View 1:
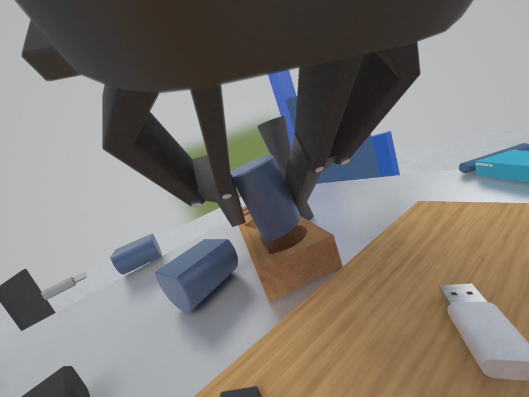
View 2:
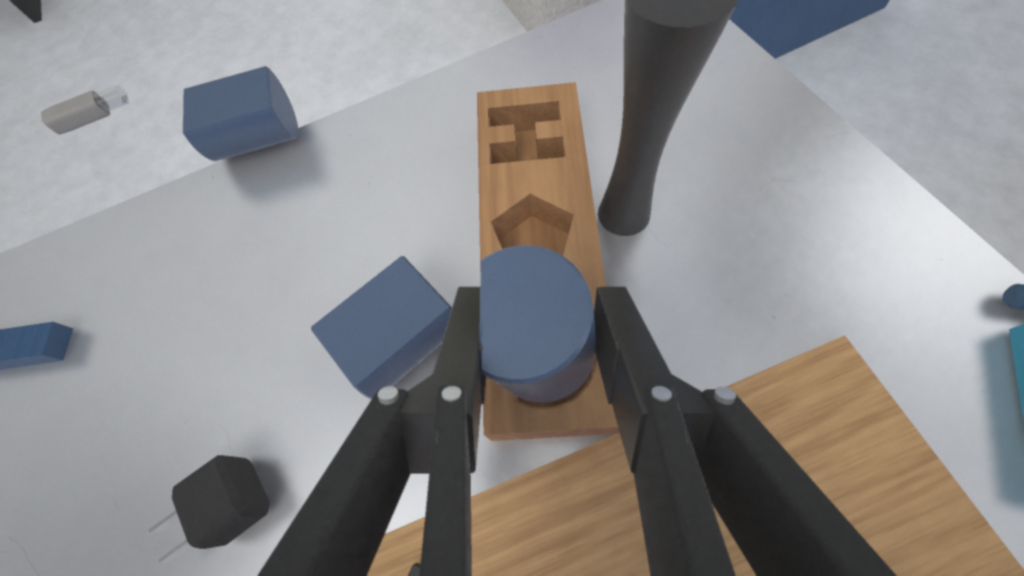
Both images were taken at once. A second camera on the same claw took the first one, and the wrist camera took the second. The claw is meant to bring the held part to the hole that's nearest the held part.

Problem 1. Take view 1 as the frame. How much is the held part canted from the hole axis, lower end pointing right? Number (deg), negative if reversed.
6
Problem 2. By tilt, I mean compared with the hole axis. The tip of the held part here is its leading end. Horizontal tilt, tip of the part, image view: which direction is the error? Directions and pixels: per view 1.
Right
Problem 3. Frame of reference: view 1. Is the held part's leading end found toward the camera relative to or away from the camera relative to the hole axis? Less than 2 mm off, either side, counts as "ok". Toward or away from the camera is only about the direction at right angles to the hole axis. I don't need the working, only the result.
ok
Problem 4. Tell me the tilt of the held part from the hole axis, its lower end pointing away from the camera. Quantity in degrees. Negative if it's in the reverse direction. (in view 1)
5
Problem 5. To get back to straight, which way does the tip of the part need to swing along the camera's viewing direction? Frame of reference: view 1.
Toward the camera
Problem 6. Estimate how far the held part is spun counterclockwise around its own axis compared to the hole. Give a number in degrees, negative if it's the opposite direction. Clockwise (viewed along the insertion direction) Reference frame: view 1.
-3
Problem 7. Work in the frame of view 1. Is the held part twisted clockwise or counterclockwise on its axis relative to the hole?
Clockwise
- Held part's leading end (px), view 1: (274, 226)
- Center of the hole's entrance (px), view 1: (278, 238)
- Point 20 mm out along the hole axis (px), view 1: (270, 214)
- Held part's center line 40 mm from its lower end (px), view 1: (251, 179)
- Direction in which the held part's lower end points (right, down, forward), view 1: [0.42, 0.86, 0.29]
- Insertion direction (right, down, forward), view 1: [0.33, 0.92, 0.21]
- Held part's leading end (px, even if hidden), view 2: (541, 347)
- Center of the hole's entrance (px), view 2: (542, 354)
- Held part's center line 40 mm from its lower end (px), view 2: (524, 319)
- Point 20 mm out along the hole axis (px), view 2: (541, 339)
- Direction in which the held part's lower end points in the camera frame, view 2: [0.19, 0.34, 0.92]
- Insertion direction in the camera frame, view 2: [0.08, 0.41, 0.91]
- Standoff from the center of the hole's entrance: 9.8 mm
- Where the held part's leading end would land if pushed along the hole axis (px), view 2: (542, 354)
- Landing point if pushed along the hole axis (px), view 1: (278, 238)
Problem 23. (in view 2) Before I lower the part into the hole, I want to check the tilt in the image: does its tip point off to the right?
Yes
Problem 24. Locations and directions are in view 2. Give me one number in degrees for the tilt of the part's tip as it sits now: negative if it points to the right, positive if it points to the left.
-7°
